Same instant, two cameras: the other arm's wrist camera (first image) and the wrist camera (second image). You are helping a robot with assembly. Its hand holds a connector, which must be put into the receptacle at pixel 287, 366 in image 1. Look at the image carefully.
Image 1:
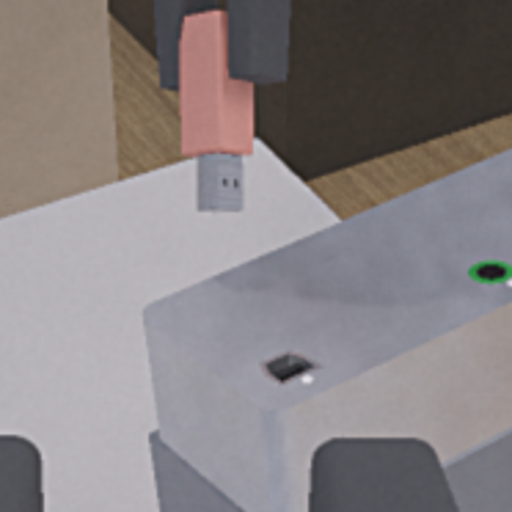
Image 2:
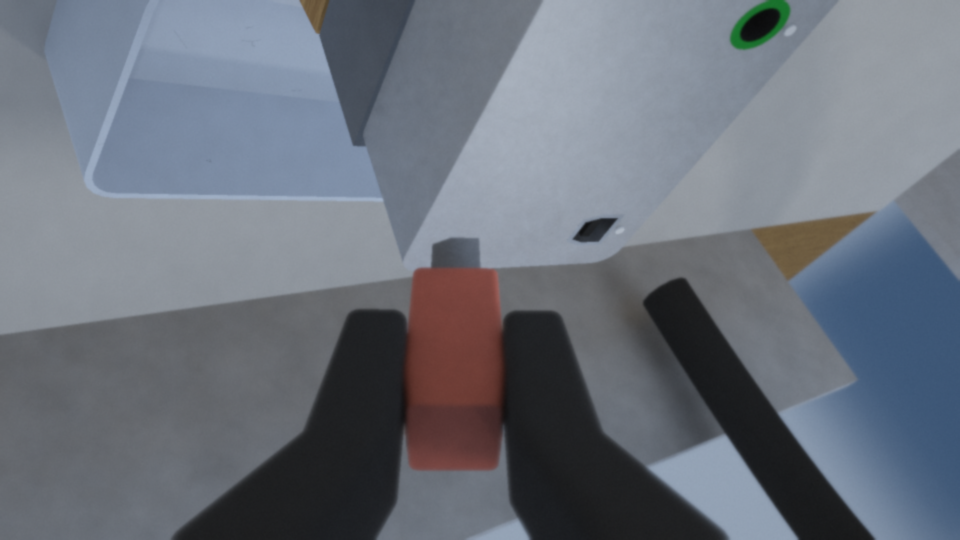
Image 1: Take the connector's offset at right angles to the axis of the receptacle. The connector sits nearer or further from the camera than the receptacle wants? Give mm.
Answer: Further, 41.7 mm.

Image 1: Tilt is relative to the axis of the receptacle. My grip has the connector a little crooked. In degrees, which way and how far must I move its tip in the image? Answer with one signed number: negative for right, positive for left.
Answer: -5°

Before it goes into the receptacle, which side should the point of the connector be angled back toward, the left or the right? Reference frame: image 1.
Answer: It should be angled back toward the right.

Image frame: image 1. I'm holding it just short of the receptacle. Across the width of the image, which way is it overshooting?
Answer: To the left.

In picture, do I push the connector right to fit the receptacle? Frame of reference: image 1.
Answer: Yes

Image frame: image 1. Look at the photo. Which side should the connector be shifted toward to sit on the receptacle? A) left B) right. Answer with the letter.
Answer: B

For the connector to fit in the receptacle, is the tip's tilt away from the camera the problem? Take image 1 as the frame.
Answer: No
